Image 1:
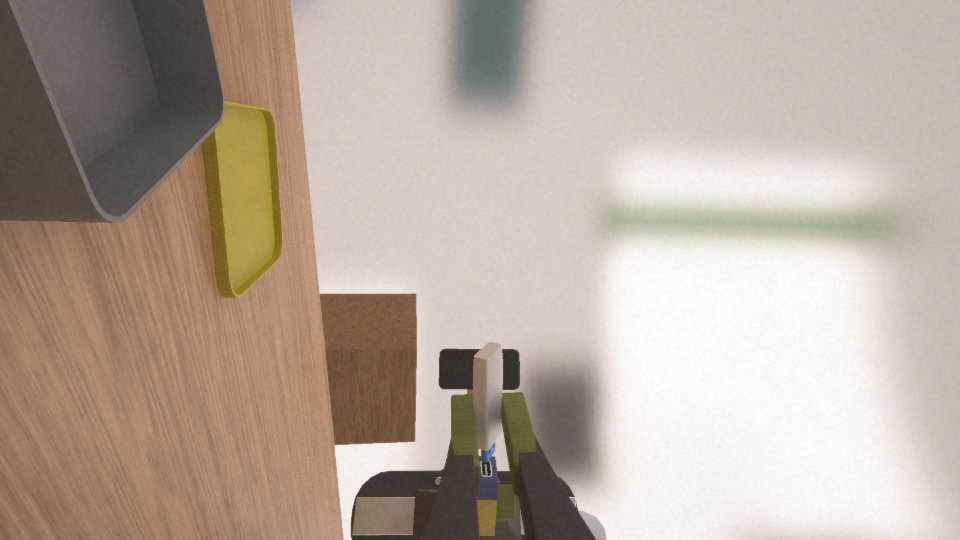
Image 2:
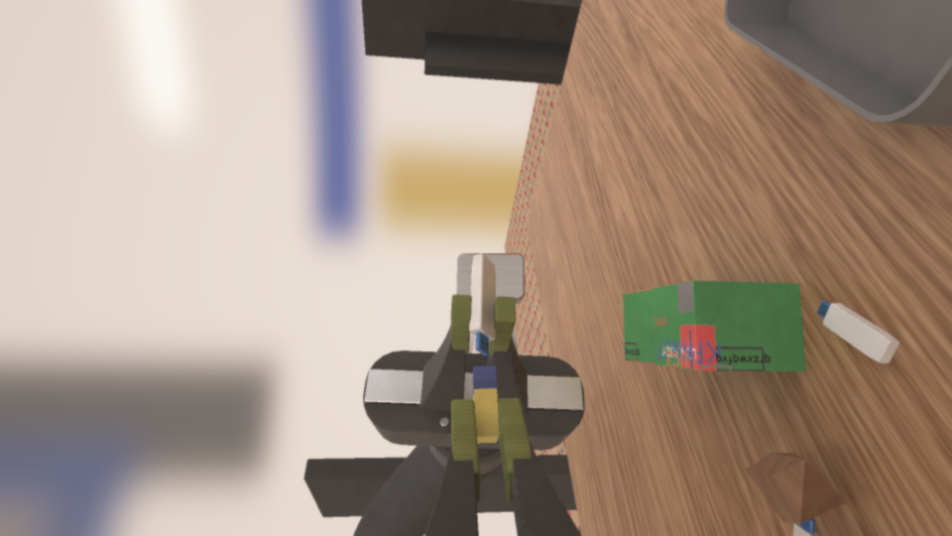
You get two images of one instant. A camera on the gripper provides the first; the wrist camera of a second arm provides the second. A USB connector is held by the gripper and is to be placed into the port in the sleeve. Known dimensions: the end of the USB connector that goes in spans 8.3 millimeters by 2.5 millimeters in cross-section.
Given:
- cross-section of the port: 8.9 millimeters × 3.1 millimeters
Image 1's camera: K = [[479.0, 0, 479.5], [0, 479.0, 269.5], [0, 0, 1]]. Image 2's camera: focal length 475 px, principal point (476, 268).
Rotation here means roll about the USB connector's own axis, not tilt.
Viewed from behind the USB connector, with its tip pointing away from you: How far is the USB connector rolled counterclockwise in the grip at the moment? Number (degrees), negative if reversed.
-30.5

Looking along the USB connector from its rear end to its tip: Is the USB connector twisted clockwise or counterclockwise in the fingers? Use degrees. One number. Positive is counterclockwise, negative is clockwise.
-30.5

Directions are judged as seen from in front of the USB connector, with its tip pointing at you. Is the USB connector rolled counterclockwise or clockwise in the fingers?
counterclockwise
